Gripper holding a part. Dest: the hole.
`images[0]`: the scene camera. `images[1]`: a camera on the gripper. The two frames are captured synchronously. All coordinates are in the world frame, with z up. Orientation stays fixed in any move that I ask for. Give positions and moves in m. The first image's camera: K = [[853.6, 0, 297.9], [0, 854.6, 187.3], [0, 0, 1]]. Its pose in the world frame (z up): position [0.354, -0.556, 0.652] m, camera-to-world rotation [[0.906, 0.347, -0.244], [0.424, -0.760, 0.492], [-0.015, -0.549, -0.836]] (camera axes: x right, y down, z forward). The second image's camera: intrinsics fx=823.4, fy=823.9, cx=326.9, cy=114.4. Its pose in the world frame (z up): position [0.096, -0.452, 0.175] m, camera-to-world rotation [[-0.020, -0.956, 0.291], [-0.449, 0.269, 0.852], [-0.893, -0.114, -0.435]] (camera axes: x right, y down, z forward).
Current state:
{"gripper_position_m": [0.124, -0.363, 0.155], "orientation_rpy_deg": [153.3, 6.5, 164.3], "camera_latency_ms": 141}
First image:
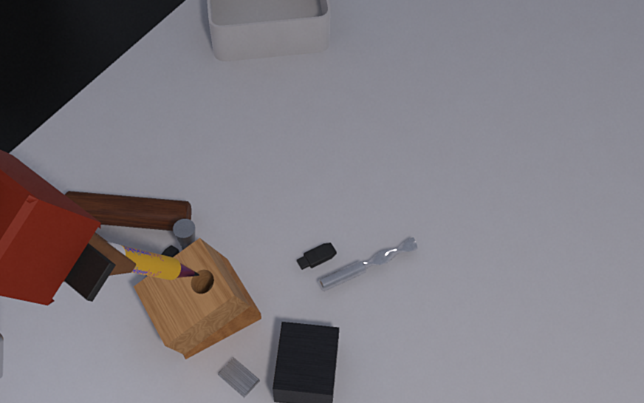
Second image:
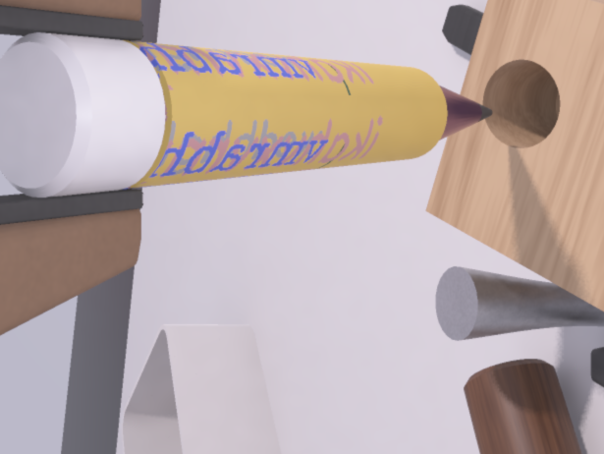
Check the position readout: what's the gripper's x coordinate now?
0.124 m
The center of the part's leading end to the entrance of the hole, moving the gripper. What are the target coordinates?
[0.127, -0.364, 0.147]
